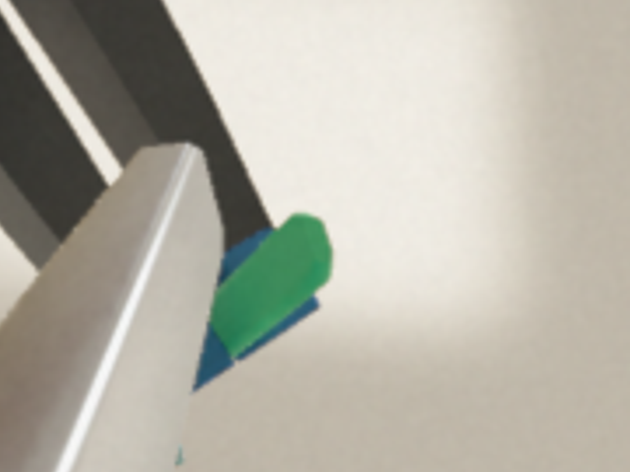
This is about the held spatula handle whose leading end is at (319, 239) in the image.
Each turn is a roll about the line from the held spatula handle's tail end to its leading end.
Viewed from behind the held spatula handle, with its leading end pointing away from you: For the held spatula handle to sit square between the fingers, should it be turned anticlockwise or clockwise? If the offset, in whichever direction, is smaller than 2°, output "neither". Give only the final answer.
clockwise

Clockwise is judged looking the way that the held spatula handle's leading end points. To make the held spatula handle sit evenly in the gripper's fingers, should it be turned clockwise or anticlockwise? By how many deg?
clockwise, 17°
